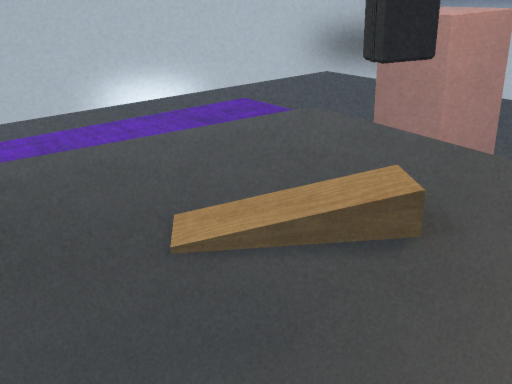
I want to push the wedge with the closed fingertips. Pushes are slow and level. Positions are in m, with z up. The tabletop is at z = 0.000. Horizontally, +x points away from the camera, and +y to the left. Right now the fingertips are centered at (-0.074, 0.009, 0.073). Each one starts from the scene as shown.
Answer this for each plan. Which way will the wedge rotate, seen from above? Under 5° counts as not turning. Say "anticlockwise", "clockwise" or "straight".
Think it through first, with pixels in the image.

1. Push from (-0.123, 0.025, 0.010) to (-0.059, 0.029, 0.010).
Center of mass: (321, 211)
Path: (372, 270) to (335, 199)
Looking along the push, its line passes 0.007 m right of the center of mass.
Pushing on the right turns it counterclockwise.
Answer: anticlockwise

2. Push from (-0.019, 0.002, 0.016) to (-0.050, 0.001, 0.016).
Center of mass: (321, 211)
Path: (376, 157) to (392, 178)
Looking along the push, its line passes 0.035 m left of the center of mass.
Pushing on the left turns it clockwise.
Answer: clockwise

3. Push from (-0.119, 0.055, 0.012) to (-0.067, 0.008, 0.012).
Center of mass: (321, 211)
Path: (283, 263) to (384, 201)
Looking along the push, its line passes 0.021 m right of the center of mass.
Pushing on the right turns it counterclockwise.
Answer: anticlockwise

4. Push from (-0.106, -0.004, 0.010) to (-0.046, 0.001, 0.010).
Center of mass: (321, 211)
Path: (443, 245) to (388, 186)
Looking along the push, its line passes 0.036 m right of the center of mass.
Pushing on the right turns it counterclockwise.
Answer: anticlockwise

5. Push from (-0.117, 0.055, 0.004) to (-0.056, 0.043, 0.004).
Center of mass: (321, 211)
Path: (281, 278) to (302, 209)
Looking along the push, its line passes 0.009 m left of the center of mass.
Pushing on the left turns it clockwise.
Answer: clockwise
